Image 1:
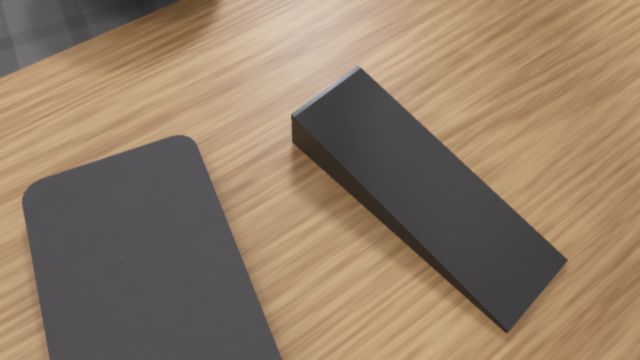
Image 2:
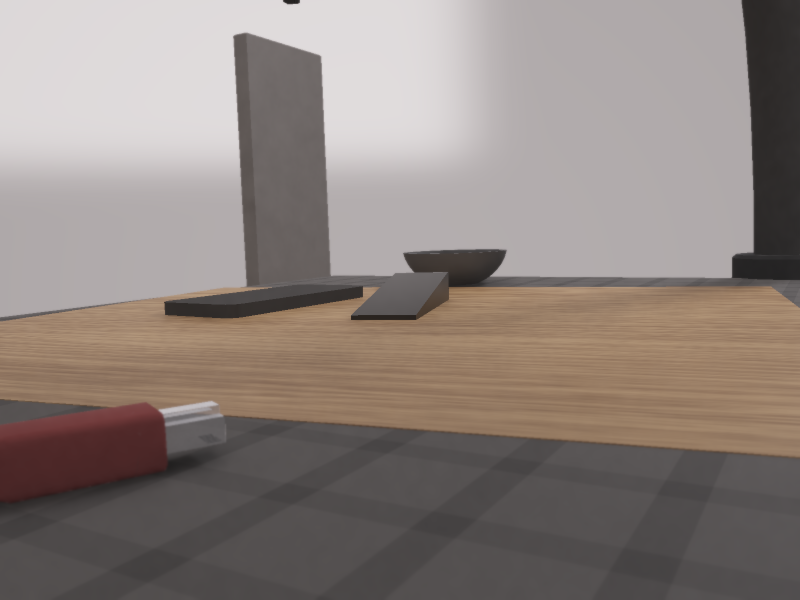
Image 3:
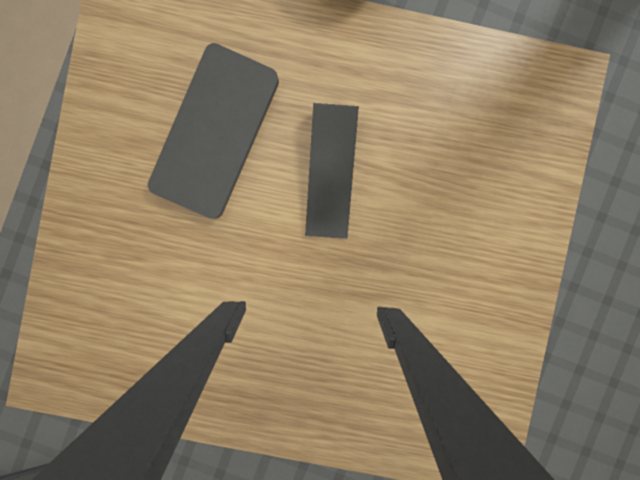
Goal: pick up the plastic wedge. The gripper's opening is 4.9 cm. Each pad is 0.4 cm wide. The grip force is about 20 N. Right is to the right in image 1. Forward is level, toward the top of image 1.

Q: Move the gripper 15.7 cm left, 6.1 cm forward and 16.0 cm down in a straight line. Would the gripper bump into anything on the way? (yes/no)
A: no
